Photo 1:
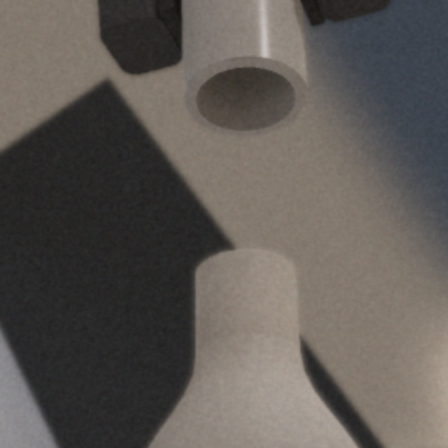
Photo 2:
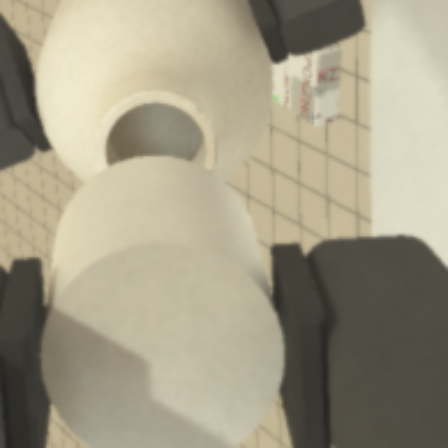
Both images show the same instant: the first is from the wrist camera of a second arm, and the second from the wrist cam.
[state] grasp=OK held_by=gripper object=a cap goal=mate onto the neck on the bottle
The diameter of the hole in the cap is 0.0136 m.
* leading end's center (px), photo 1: (245, 100)
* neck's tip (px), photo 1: (245, 272)
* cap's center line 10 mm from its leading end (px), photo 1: (243, 42)
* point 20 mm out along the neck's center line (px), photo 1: (241, 138)
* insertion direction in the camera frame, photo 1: [0.02, 0.92, -0.39]
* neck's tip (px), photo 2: (155, 151)
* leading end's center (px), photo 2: (155, 251)
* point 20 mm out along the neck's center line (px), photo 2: (157, 208)
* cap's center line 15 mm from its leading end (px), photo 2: (159, 316)
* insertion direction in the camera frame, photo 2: [0.04, -0.22, 0.98]
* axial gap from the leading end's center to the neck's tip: 27 mm
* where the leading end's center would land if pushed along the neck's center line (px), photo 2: (153, 166)
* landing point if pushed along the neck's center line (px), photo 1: (251, 277)
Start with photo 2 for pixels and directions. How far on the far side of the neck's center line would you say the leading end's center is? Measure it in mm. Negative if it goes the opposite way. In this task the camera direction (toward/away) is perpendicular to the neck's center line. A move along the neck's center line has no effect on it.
+2
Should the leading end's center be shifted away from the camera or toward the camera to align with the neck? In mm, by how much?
2 mm toward
